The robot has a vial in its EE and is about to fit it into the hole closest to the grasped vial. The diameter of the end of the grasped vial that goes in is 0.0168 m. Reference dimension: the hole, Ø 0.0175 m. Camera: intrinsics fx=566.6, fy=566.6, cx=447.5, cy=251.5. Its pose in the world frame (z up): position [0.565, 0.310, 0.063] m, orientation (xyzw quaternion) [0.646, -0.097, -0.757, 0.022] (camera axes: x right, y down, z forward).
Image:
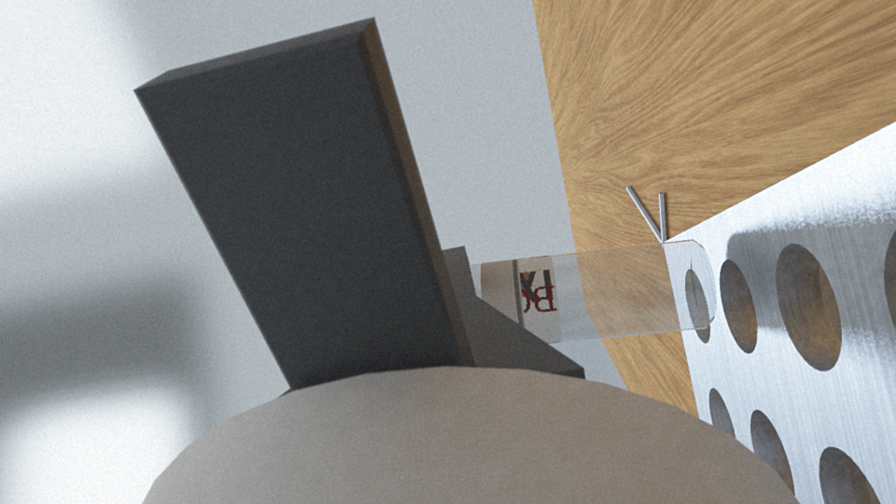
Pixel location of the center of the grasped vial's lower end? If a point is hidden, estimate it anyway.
(702, 283)
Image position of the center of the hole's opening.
(737, 306)
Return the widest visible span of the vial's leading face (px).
81 px
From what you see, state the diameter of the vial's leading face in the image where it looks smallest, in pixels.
23 px
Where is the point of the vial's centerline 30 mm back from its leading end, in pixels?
(540, 299)
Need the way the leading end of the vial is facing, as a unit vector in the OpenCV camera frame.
[0.98, -0.12, -0.15]
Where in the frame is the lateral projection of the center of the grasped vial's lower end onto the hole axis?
(708, 310)
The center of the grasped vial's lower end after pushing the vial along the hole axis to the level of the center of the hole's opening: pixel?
(731, 278)
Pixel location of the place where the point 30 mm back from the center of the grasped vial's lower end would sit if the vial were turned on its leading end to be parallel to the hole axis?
(541, 308)
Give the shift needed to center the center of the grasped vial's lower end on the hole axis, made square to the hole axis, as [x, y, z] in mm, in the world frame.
[-0.4, -5.2, 0.0]
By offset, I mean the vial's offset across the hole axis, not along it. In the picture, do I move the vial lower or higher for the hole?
Move it lower in the picture.
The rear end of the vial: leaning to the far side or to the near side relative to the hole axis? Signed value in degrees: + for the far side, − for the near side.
0
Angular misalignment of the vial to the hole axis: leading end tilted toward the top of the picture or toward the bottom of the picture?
down
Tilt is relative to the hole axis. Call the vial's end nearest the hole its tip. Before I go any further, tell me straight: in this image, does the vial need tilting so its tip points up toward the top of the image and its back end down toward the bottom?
Yes
